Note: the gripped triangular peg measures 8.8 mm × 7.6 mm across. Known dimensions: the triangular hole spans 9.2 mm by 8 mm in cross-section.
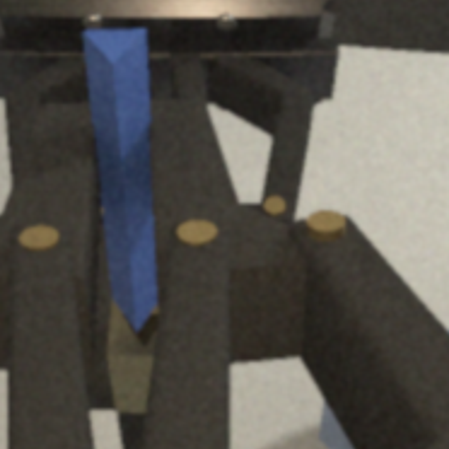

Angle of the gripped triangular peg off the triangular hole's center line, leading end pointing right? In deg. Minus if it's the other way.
0.0

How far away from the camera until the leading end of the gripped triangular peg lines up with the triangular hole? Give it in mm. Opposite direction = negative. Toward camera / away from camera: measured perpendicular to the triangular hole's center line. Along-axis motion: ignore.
0.8

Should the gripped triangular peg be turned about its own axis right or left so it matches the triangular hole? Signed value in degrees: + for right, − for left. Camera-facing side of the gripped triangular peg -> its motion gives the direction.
-3.3
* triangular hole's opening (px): [144, 324]
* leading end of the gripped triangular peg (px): [136, 309]
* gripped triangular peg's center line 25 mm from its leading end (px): [129, 226]
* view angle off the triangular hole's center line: 33.6°
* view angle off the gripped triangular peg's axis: 34.6°
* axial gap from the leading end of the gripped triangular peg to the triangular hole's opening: 6.5 mm
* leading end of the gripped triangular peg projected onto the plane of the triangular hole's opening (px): [138, 328]
